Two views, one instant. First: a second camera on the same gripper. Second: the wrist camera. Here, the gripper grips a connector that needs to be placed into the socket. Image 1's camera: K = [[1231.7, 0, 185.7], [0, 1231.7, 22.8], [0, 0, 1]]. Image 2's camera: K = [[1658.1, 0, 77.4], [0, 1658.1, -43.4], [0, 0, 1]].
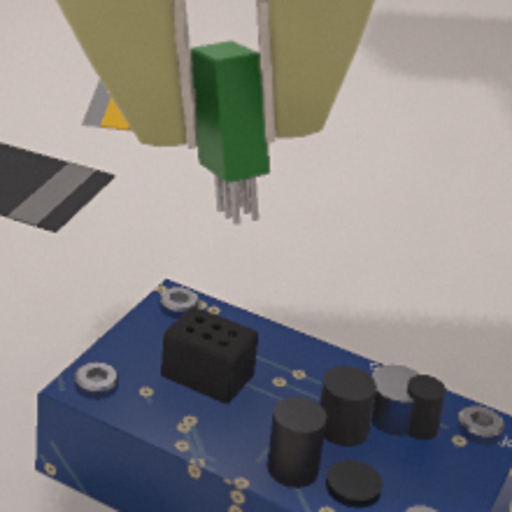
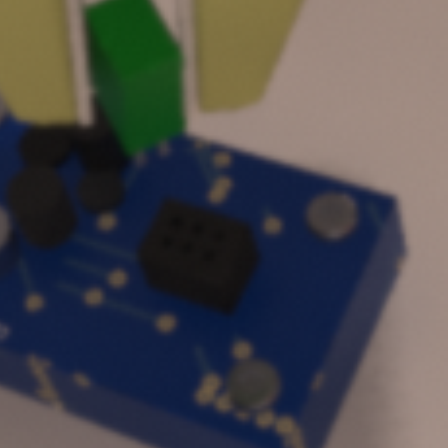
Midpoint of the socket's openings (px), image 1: (211, 331)
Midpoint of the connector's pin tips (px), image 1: (237, 215)
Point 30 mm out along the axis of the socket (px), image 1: (231, 130)
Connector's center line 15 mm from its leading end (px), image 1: (228, 101)
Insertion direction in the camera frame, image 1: [-0.07, 0.92, 0.38]
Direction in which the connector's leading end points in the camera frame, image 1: [0.09, 0.97, 0.21]
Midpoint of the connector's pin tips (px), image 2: (140, 135)
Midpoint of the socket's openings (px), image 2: (192, 238)
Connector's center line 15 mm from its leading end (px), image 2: (135, 64)
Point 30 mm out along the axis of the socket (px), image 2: (134, 72)
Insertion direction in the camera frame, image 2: [0.23, 0.64, 0.73]
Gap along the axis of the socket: 18.6 mm
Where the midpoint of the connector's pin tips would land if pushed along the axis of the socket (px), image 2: (175, 232)
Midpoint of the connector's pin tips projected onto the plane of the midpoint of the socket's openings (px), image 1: (225, 336)
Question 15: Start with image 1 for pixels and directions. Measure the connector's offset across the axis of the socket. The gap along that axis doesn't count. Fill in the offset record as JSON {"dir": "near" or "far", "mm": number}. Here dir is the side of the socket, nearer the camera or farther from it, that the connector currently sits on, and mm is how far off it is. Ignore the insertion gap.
{"dir": "near", "mm": 0.9}
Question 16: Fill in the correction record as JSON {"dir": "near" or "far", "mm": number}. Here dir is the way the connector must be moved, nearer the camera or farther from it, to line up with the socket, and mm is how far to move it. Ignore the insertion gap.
{"dir": "far", "mm": 0.9}
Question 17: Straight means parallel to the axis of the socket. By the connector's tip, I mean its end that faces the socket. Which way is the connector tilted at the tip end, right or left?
Right
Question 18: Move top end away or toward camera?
toward
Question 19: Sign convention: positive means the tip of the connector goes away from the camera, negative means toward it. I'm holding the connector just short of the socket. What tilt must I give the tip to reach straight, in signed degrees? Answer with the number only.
9
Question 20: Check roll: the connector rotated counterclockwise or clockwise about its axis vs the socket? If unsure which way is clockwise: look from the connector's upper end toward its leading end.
Clockwise
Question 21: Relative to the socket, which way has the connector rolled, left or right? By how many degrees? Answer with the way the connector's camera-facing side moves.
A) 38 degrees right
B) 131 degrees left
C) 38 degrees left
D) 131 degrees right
C
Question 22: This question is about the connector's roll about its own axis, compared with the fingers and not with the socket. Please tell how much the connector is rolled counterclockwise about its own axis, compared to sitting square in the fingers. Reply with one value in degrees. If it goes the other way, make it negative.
23
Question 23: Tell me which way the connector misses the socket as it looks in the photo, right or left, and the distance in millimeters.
Right, 1.9 millimeters
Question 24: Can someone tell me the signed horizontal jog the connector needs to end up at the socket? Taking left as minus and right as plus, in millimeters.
-1.9 mm
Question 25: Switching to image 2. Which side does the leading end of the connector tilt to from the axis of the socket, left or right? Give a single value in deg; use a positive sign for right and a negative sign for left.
-7
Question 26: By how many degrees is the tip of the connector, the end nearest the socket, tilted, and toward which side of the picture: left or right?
7° to the left
